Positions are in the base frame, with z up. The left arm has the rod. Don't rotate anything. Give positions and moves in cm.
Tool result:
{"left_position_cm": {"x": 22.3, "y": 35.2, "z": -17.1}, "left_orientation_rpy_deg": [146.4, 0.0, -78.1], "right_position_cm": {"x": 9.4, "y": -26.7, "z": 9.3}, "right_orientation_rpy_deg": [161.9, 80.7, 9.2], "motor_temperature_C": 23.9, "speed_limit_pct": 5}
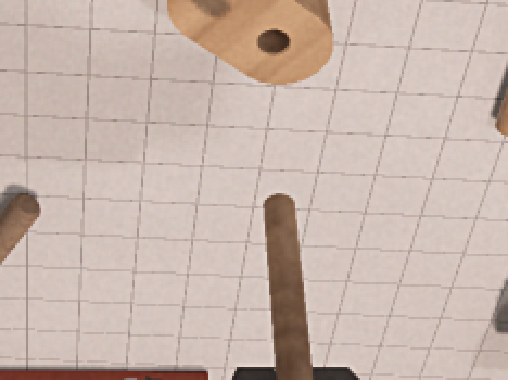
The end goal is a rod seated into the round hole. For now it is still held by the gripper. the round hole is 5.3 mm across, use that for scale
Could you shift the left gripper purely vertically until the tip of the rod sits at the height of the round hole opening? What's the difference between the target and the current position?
{"x": 0.0, "y": 0.0, "z": -3.0}
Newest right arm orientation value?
[161.9, 80.7, 9.2]
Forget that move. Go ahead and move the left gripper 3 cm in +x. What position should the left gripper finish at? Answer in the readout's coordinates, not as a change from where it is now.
{"x": 25.3, "y": 35.2, "z": -17.1}
